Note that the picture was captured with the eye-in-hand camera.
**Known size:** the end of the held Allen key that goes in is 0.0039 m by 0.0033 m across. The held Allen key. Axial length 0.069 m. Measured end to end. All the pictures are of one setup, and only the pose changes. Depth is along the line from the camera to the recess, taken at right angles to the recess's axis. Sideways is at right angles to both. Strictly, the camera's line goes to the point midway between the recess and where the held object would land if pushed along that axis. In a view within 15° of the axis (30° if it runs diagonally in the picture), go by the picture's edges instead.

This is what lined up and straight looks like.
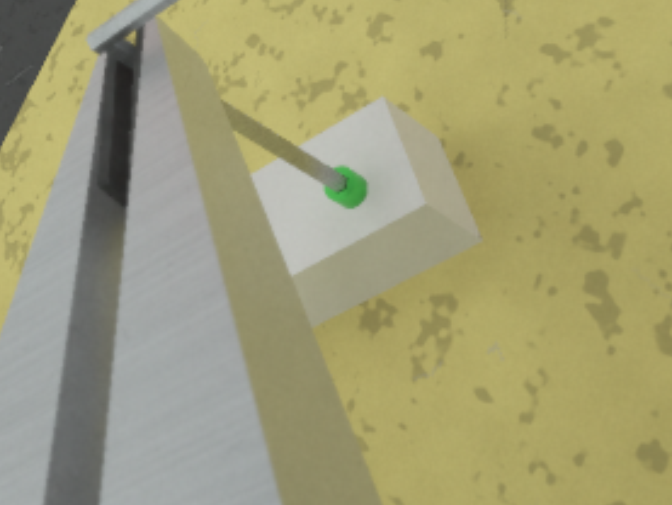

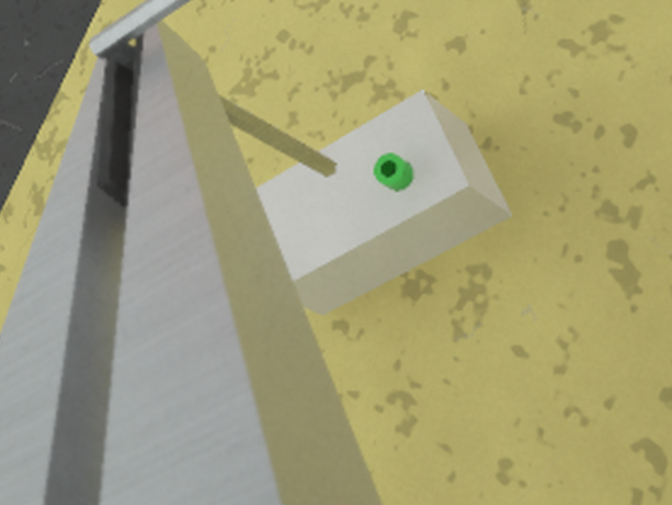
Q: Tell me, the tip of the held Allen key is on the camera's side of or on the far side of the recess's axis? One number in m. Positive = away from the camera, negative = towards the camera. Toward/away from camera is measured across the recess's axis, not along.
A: -0.005

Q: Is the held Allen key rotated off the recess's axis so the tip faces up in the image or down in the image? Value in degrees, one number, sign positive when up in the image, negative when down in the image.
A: 1

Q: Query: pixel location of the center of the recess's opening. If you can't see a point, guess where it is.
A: (388, 168)

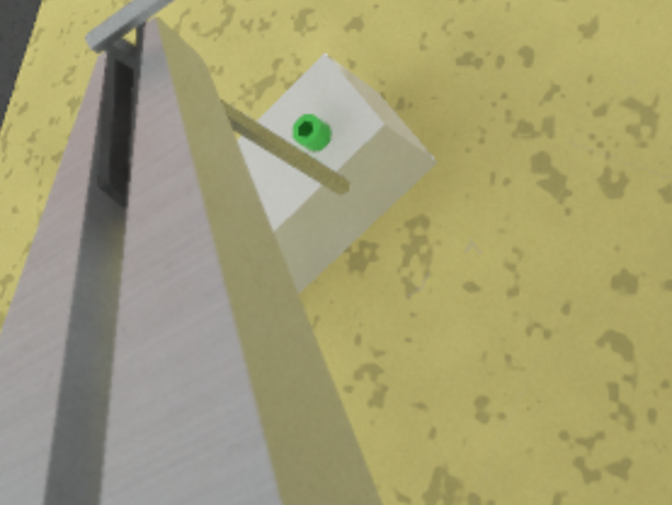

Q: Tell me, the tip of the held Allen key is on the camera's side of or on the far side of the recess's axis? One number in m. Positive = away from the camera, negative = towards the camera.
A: -0.023

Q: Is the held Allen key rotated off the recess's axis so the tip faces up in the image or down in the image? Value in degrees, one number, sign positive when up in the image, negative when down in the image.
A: 0

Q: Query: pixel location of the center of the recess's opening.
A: (305, 128)

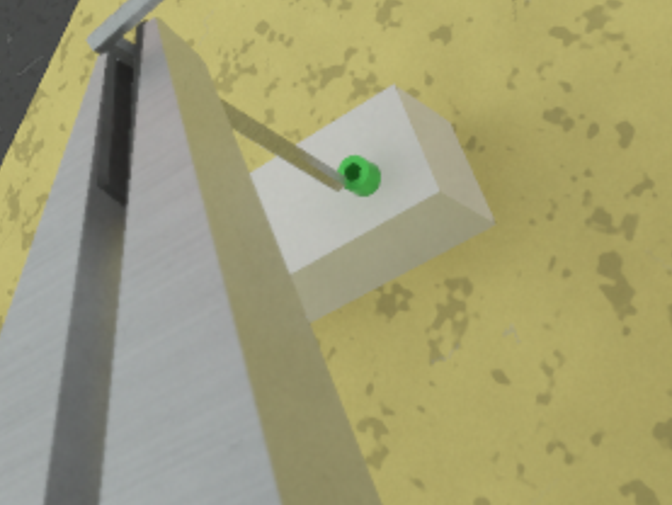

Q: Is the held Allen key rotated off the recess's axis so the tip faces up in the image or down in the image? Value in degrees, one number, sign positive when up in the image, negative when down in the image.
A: -2

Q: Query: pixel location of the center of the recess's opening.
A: (352, 172)

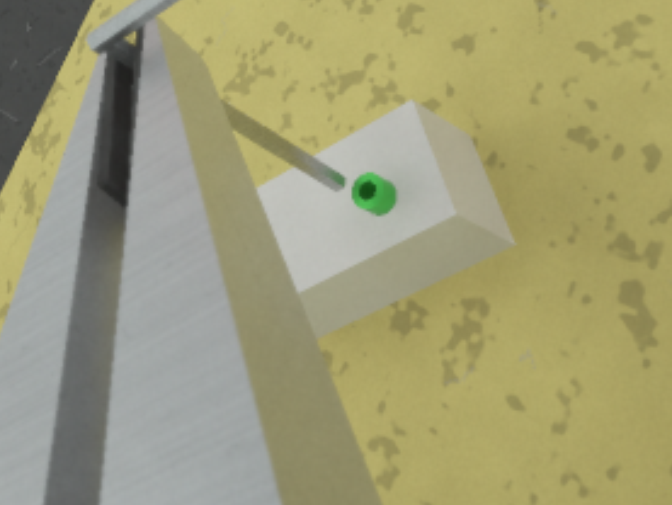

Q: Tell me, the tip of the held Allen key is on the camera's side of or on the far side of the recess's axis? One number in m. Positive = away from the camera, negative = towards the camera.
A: 0.005

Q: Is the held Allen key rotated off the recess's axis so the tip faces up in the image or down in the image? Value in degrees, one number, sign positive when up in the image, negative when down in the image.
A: -3

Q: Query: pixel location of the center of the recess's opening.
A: (367, 190)

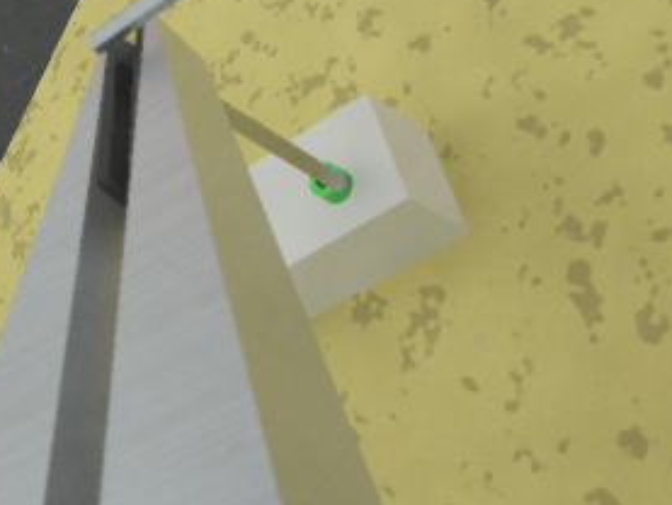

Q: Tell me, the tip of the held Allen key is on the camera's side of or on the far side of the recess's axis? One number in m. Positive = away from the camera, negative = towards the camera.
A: -0.004

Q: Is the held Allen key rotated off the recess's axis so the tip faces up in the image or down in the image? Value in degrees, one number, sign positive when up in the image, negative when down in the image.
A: -2

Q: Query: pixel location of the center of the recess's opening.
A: (323, 179)

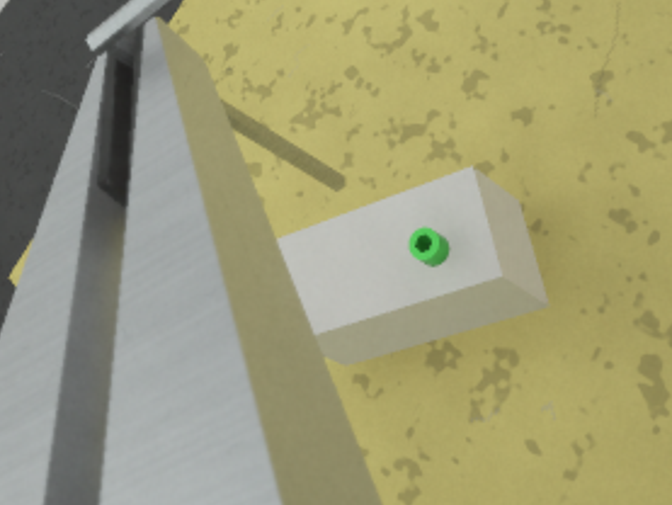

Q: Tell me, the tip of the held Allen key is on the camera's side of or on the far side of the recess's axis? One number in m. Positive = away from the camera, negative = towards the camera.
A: 0.000

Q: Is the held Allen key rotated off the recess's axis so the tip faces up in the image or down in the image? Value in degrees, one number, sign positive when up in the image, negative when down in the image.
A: 0

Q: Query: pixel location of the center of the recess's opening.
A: (423, 243)
